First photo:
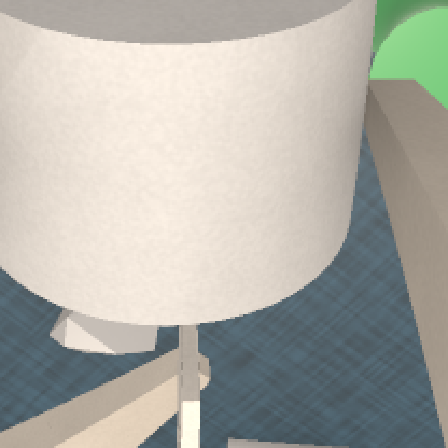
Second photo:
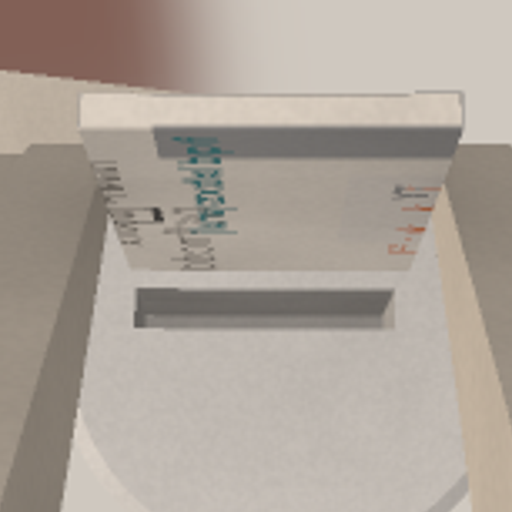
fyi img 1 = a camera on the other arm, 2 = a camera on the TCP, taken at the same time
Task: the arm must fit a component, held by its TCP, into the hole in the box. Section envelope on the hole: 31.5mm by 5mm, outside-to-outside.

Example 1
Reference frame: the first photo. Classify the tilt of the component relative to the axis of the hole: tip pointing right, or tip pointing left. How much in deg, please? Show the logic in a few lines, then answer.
Tip at (189, 337)
20 mm back along its center line: (187, 415)
If it were straight, that would be at (184, 415)
The difference has a component of 2.6 px right
At about 5.65 px/mm, that's 2.6 / 5.65 = 0.5 mm
Its back end leans asin(0.5 / 20) = 1° that way, so its tip points left
Answer: left, 1 deg
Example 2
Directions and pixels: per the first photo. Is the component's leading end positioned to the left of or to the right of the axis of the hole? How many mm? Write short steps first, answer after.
Tip at (189, 337), hole at (187, 218)
Gap along the axis ≈ 25.7 mm
Pushed straight in, it lands at (195, 217)
Its miss has a component of 7.3 px right
Scale that way ≈ 6.61 px/mm
Offset = 7.3 / 6.61 = 1.1 mm
Answer: right, 1.1 mm
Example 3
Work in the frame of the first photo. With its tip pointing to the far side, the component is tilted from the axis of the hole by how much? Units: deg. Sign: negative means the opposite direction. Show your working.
Tip at (189, 337)
20 mm back along its center line: (187, 415)
If it were straight, that would be at (184, 415)
The difference has a component of 0.6 px to the near side
At about 4.12 px/mm, that's 0.6 / 4.12 = 0.1 mm
Its back end leans asin(0.1 / 20) = 0° that way
Answer: 0
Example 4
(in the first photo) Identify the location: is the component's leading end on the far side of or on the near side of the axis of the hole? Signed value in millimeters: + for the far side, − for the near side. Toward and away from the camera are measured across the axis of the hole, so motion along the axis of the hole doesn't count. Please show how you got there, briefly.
Tip at (189, 337), hole at (187, 218)
Gap along the axis ≈ 25.7 mm
Pushed straight in, it lands at (195, 217)
Its miss has a component of 1.6 px to the far side
Scale that way ≈ 4.03 px/mm
Offset = 1.6 / 4.03 = 0.4 mm
Answer: 0.4
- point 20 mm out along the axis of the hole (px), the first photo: (183, 314)
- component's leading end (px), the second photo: (270, 258)
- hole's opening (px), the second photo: (265, 309)
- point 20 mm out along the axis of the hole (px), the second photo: (266, 278)
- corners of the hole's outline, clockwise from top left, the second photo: (135, 287), (395, 289), (395, 329), (134, 328)
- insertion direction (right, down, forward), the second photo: [0.07, 0.39, 0.92]
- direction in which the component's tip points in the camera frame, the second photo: [0.08, 0.41, 0.91]
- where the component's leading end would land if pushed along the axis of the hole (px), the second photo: (267, 300)
